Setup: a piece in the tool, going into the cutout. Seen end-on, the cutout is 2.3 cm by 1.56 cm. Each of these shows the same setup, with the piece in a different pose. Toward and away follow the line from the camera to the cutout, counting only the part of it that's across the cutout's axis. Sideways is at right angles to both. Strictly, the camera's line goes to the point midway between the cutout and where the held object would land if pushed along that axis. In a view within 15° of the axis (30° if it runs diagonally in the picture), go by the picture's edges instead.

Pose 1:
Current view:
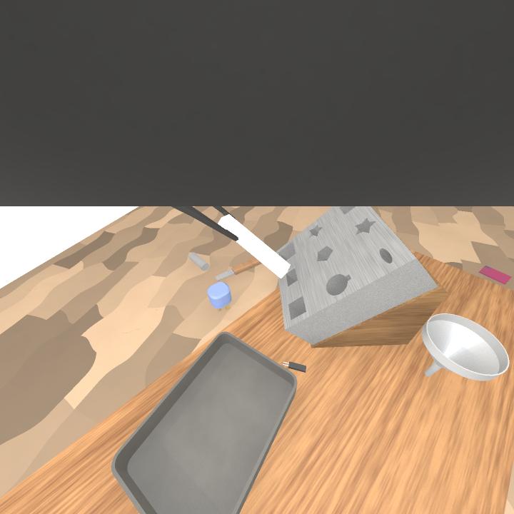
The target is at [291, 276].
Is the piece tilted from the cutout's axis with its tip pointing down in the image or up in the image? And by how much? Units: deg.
4° down

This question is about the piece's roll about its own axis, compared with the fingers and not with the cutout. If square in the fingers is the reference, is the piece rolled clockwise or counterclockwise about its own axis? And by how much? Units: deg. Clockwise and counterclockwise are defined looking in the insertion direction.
6° counterclockwise

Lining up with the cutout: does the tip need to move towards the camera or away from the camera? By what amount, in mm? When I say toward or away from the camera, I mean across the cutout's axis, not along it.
6 mm away
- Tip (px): [286, 271]

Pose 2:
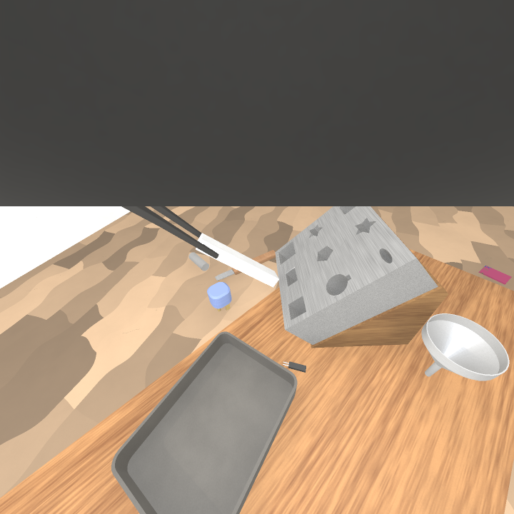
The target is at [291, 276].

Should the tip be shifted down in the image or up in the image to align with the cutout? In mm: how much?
15 mm up

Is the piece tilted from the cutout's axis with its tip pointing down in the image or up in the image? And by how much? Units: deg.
7° up

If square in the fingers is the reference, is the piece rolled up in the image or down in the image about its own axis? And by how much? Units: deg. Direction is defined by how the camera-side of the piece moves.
2° up
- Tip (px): [274, 279]

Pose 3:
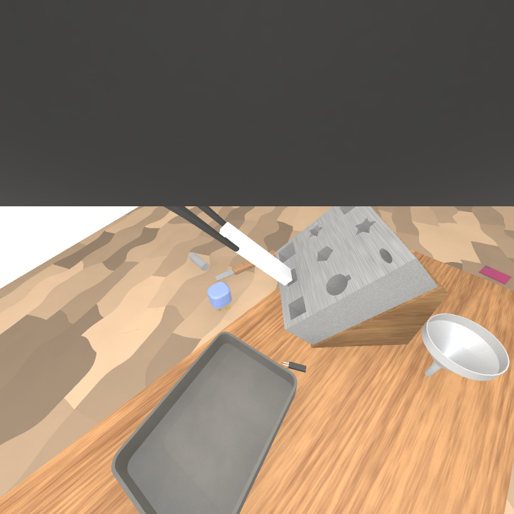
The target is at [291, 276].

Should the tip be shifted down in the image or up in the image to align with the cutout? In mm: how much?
3 mm up

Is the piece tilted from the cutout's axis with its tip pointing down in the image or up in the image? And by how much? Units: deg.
0°

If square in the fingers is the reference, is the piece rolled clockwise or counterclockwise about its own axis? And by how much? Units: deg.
0°

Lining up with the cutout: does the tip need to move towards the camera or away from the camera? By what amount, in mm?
5 mm away
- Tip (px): [287, 277]

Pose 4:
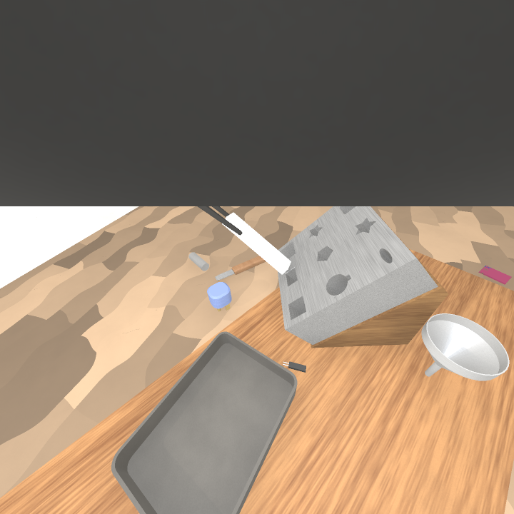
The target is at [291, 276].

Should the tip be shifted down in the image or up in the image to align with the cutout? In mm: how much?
6 mm down

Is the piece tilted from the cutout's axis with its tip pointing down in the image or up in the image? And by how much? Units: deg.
4° down

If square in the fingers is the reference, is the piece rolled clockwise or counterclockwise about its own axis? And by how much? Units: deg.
16° clockwise

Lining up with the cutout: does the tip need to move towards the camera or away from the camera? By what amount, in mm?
11 mm towards
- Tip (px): [287, 268]

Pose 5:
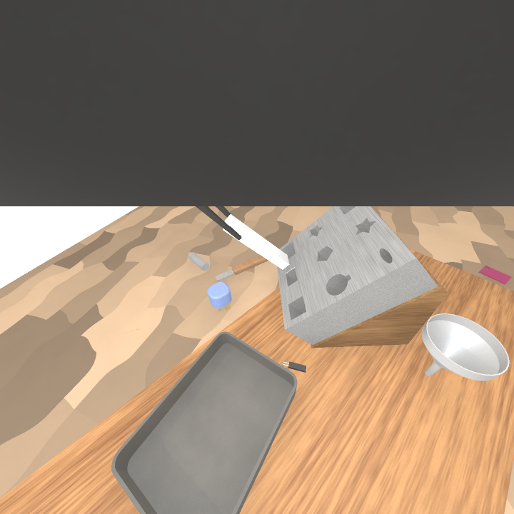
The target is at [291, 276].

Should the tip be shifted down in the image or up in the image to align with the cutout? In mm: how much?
11 mm down

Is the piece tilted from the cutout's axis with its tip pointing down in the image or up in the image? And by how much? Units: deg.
2° up

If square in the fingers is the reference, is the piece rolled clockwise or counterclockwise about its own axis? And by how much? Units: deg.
0°

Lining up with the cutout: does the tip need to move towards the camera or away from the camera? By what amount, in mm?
30 mm towards
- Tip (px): [285, 262]

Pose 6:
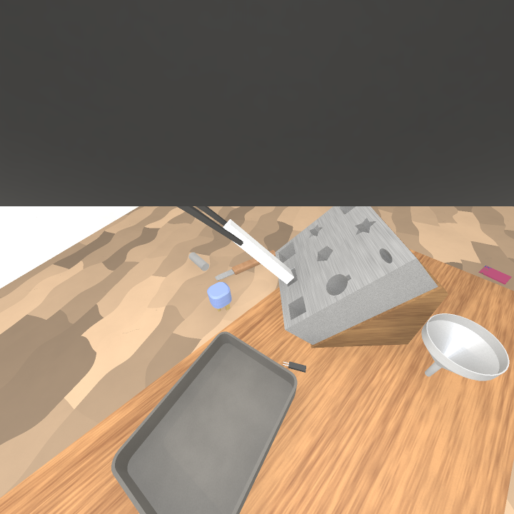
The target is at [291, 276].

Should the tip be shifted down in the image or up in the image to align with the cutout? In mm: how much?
2 mm up

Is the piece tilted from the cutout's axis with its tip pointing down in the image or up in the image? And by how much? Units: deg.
3° down

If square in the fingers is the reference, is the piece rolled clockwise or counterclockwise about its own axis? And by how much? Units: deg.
0°

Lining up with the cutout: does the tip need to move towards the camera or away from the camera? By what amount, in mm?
3 mm away
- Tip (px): [289, 276]

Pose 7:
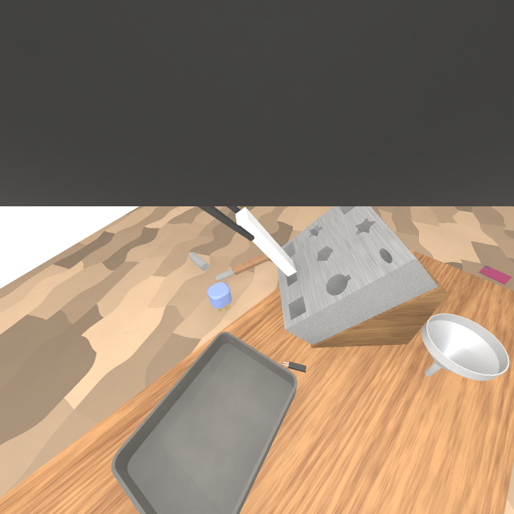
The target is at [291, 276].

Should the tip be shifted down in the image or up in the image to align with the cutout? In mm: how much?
8 mm down

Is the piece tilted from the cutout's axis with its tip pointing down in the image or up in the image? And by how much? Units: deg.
7° down

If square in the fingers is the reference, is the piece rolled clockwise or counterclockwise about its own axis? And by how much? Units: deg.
5° counterclockwise

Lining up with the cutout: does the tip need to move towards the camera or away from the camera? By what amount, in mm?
0 mm
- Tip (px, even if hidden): [290, 268]

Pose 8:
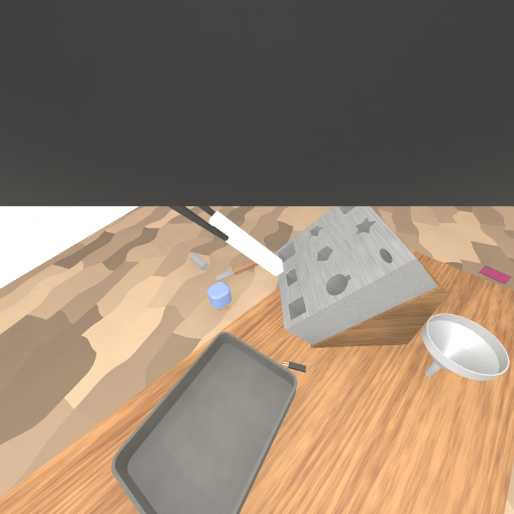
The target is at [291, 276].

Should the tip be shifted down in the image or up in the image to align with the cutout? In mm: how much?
0 mm

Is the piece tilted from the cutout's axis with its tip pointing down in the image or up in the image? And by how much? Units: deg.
0°

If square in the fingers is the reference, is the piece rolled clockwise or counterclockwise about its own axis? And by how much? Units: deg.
0°

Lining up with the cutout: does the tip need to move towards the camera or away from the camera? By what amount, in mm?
0 mm
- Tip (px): [279, 268]
